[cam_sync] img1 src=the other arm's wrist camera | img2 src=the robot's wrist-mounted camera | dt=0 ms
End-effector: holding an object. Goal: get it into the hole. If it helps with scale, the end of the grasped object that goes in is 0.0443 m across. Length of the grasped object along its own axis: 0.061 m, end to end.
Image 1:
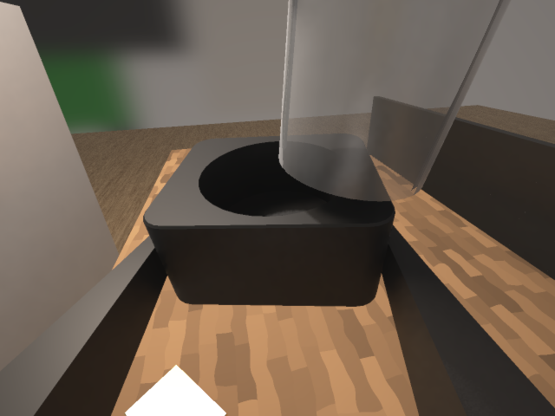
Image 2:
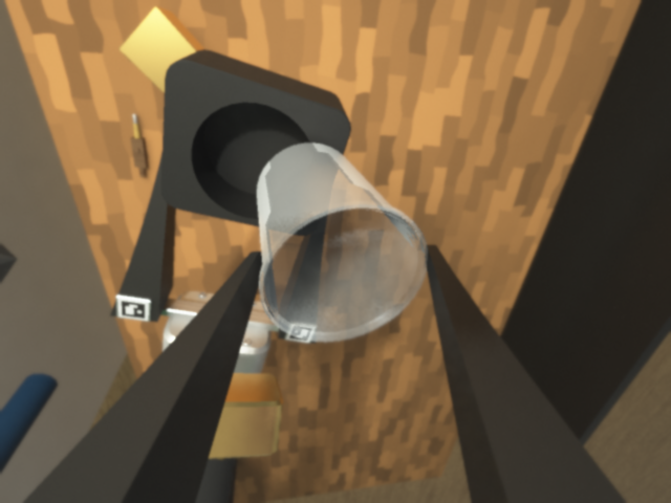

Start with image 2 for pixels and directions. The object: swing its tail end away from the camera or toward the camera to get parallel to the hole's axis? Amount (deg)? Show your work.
Leading end at (308, 193)
50 mm back along its center line: (338, 260)
If it were straight, that would be at (313, 264)
The difference has a component of 4.6 px toward the camera
At about 2.49 px/mm, that's 4.6 / 2.49 = 1.8 mm
Its tail end leans asin(1.8 / 50) = 2° that way, so its leading end points away from the camera
Final answer: away, 2°
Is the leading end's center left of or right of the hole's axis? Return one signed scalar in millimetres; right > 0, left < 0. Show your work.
Leading end at (308, 193), hole at (255, 166)
Gap along the axis ≈ 3.8 mm
Pushed straight in, it lands at (308, 189)
Its miss has a component of 54.6 px right
Scale that way ≈ 2.33 px/mm
Offset = 54.6 / 2.33 = 23.4 mm
Final answer: 23.4
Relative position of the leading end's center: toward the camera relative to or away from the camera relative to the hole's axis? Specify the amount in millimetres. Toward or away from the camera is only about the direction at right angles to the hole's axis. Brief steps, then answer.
Image 2: leading end at (308, 193), hole at (255, 166)
Image 1: leading end at (348, 164), hole at (273, 170)
Let g be the gap along the axis, d the offset away from image 2's camera, and s the offset to the right in image 2
s ≈ 23.4 mm
In image 2 it looks 4.2 mm out along the axis: 0.39 g + 0.9 d - 0.18 s = 4.2
In image 1 it looks 0.1 mm out along the axis: 0.88 g - 0.47 d + 0.02 s = 0.1
Solving: g = 3.7 mm, d = 7.7 mm
Final answer: away, 7.7 mm
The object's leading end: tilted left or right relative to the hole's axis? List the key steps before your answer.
Leading end at (308, 193)
50 mm back along its center line: (338, 260)
If it were straight, that would be at (313, 264)
The difference has a component of 24.6 px right
At about 3.09 px/mm, that's 24.6 / 3.09 = 8.0 mm
Its tail end leans asin(8.0 / 50) = 9° that way, so its leading end points left
Final answer: left
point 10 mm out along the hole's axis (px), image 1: (271, 143)
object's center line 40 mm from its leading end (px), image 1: (387, 9)
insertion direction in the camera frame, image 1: [0.07, 0.81, 0.59]
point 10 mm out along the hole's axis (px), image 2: (252, 176)
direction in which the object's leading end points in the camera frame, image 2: [-0.26, -0.57, 0.78]
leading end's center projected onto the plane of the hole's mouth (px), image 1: (347, 174)
